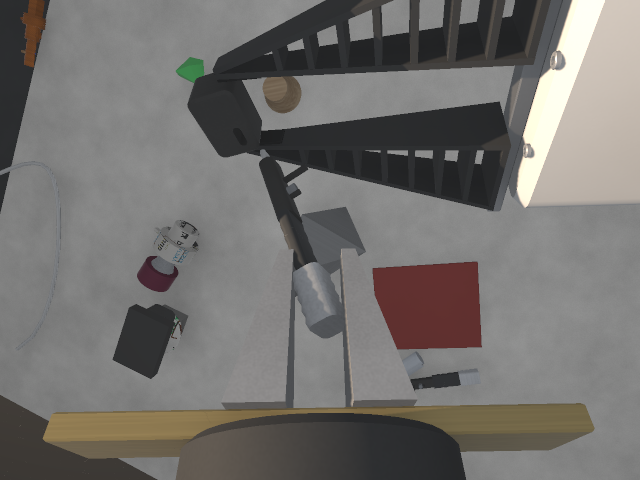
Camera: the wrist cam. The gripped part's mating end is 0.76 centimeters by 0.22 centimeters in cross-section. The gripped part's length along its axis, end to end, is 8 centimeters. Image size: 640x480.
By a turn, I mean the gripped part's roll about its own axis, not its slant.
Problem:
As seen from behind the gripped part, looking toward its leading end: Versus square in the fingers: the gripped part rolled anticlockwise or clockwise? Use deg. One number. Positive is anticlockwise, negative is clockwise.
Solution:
+27.5

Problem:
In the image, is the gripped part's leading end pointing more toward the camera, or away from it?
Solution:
Away
